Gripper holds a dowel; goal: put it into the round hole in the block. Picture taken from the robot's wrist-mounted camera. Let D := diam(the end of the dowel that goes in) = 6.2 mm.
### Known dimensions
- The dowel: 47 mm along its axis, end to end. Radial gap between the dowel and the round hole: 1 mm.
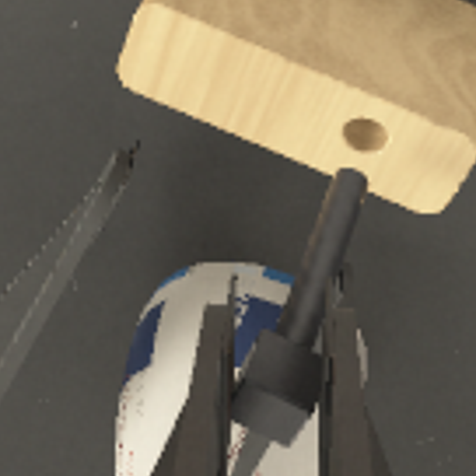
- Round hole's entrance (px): [365, 136]
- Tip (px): [351, 181]
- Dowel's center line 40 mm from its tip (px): [281, 374]
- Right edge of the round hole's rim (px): [387, 143]
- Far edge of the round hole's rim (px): [360, 152]
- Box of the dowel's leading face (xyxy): [333, 167, 368, 194]
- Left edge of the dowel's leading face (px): [333, 175]
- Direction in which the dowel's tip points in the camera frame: [0.26, -0.54, 0.80]
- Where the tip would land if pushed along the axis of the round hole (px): [365, 128]
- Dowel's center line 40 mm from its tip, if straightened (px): [295, 379]
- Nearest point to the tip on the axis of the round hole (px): [350, 189]

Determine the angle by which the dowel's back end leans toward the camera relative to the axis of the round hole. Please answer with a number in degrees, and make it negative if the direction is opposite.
0

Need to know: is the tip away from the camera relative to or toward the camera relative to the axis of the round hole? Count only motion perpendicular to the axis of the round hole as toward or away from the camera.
Toward

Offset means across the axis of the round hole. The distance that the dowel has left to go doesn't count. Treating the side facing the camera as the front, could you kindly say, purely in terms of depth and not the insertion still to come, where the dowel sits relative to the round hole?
In front of it

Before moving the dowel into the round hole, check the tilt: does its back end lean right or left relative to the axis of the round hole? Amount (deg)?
Left, 3 degrees

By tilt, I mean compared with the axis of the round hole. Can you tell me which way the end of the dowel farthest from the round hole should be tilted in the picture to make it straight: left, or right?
Right
